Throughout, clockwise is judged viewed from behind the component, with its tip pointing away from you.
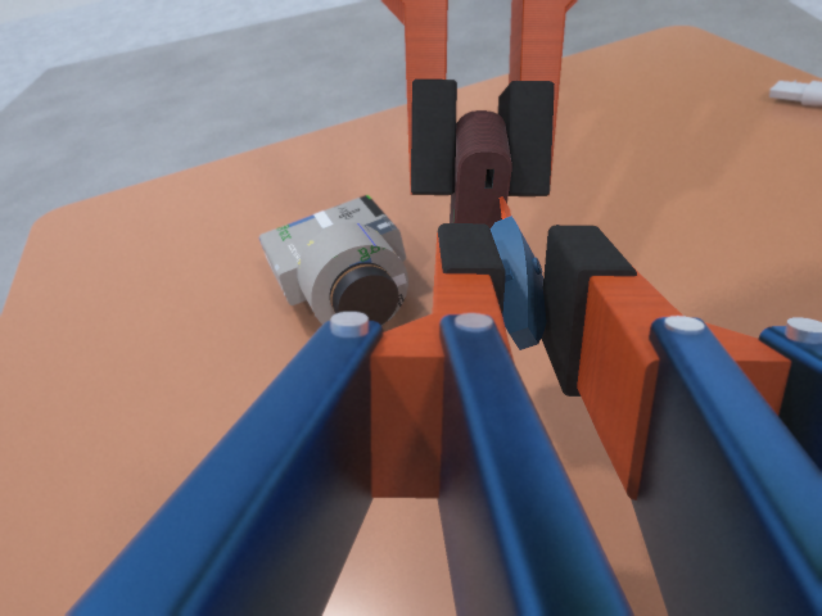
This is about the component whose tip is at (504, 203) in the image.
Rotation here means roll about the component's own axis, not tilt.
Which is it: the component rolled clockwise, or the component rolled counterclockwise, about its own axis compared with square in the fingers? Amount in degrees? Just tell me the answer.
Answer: counterclockwise, 29°

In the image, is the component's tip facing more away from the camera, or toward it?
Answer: away

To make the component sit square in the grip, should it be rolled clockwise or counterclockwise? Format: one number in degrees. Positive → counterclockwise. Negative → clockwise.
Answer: -29
